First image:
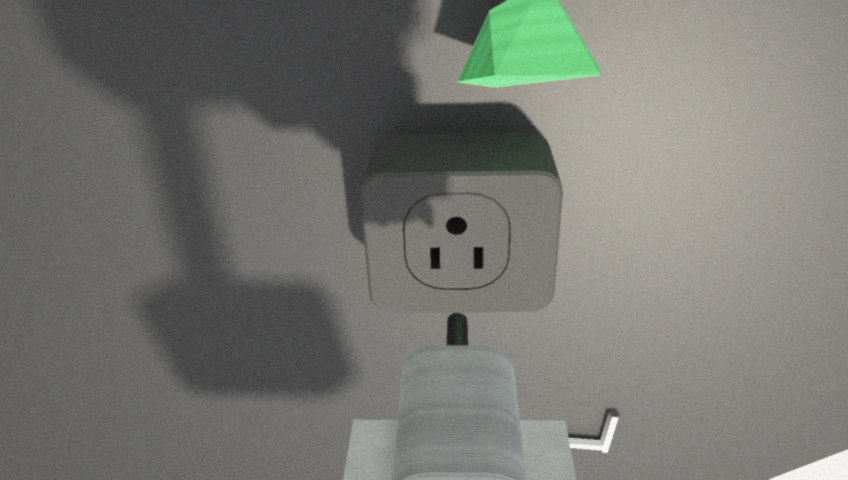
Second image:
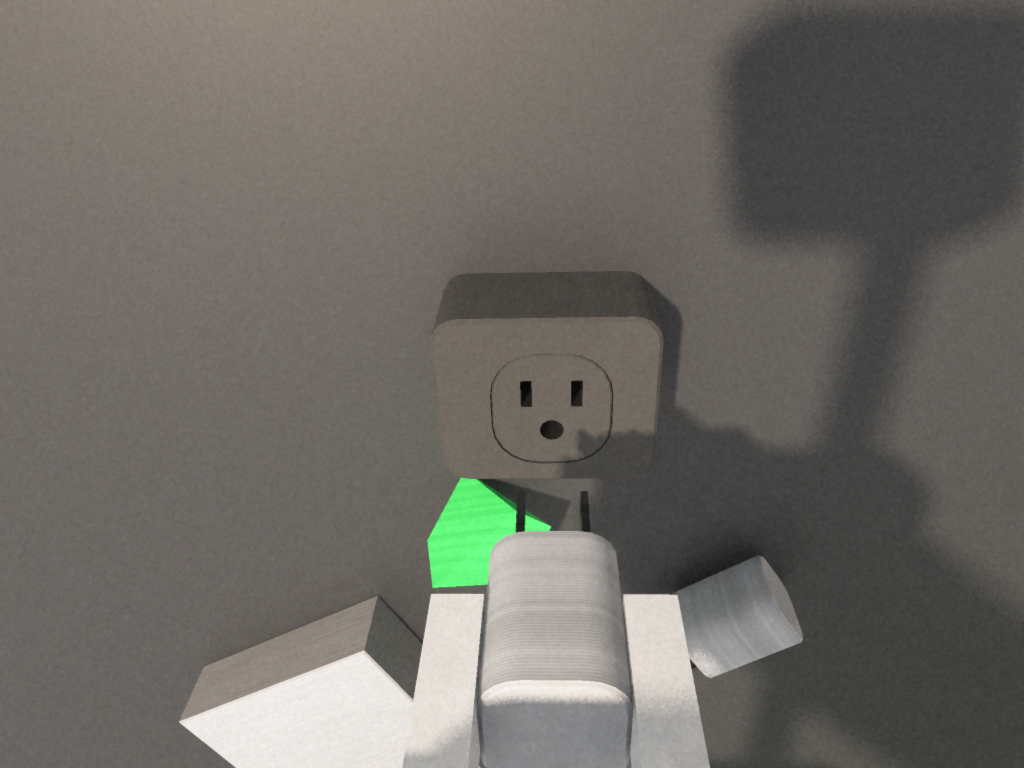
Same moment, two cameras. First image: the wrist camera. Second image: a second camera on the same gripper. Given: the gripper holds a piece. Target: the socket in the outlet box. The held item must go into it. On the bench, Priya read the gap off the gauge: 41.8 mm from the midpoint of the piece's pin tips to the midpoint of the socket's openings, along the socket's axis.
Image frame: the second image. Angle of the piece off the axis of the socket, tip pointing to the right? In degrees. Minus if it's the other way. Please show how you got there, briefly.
Tip at (552, 520)
30 mm back along its center line: (553, 636)
If it were straight, that would be at (553, 636)
The difference has a component of 0.2 px to the left
At about 5.72 px/mm, that's 0.2 / 5.72 = 0.0 mm
Its tail end leans asin(0.0 / 30) = 0° that way
=> 0
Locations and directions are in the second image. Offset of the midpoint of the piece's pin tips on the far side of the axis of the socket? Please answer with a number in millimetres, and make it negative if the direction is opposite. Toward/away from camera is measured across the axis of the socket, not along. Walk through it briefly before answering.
The second image: tip at (552, 520), socket at (551, 411)
The first image: tip at (457, 338), socket at (456, 243)
Let g be the gap along the axis, d the offset away from the second image's camera, and s the offset to the right in the second image
s ≈ 0.0 mm
In the second image it looks 22.8 mm out along the axis: 0.56 g + 0.83 d = 22.8
In the first image it looks 22.7 mm out along the axis: 0.53 g - 0.85 d = 22.7
Solving: g = 41.7 mm, d = -0.7 mm
=> -0.7
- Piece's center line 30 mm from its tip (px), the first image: (458, 437)
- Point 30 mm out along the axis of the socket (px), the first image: (457, 306)
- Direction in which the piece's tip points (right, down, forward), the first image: [0.04, -0.53, 0.85]
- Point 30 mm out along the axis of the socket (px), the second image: (552, 486)
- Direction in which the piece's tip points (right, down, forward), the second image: [0.04, -0.53, 0.85]
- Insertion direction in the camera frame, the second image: [0.04, -0.53, 0.85]
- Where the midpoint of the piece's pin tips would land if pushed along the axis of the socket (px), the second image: (551, 409)
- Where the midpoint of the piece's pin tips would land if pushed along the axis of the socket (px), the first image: (456, 244)
